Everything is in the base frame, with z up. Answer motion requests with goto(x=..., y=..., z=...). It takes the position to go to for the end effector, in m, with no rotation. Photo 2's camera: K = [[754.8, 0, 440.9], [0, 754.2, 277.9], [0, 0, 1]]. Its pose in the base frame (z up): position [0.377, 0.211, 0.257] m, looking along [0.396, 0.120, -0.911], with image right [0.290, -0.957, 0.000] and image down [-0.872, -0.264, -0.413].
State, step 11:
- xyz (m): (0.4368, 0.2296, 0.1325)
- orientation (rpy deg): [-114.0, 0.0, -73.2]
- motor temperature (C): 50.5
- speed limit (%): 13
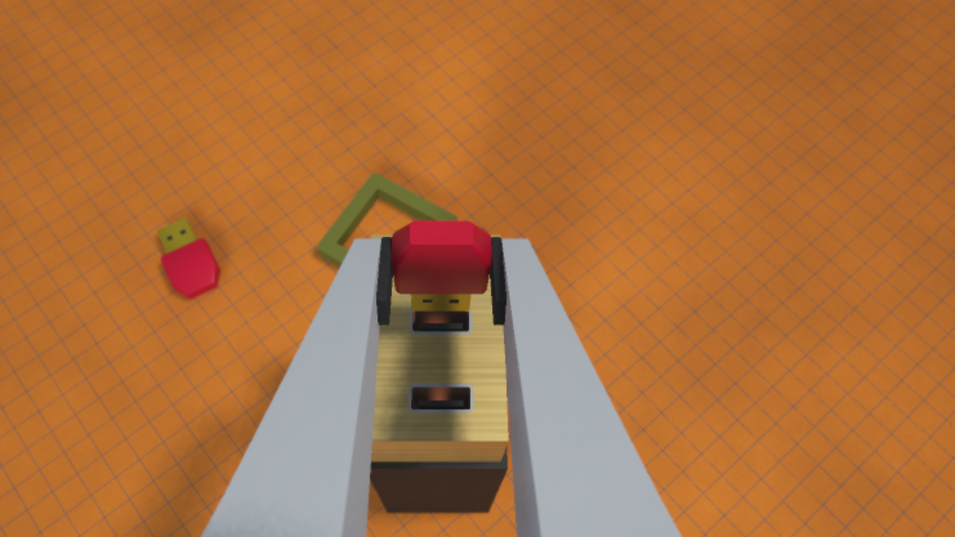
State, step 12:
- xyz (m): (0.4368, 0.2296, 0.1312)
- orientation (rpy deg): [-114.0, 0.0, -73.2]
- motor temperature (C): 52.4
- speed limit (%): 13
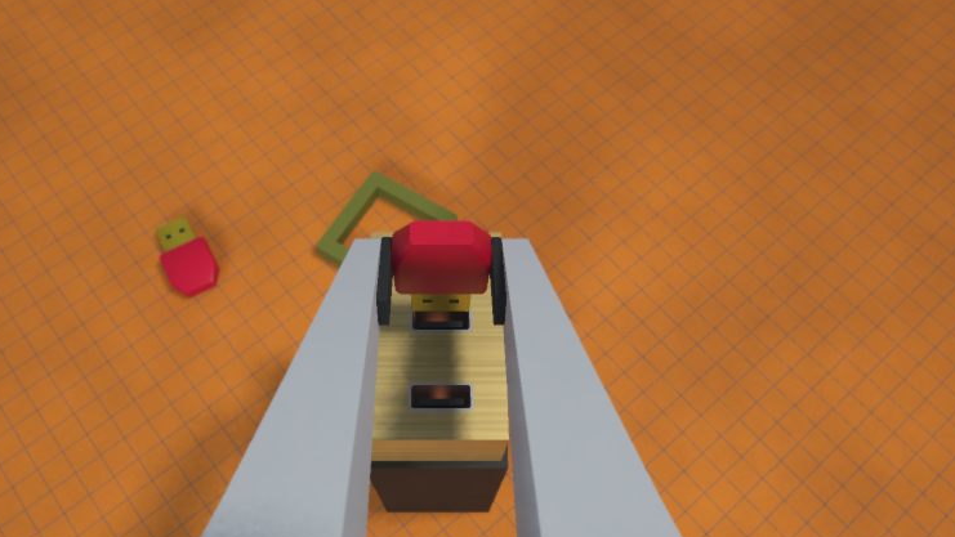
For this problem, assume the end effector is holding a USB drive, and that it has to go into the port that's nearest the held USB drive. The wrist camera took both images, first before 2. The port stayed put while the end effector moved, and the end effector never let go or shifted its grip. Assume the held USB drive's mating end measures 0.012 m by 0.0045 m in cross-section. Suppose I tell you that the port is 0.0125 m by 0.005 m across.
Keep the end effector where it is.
goto(x=0.4368, y=0.2296, z=0.1312)
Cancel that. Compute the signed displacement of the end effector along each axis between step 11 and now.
(0.0000, 0.0000, -0.0013)
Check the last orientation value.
[-114.0, 0.0, -73.2]
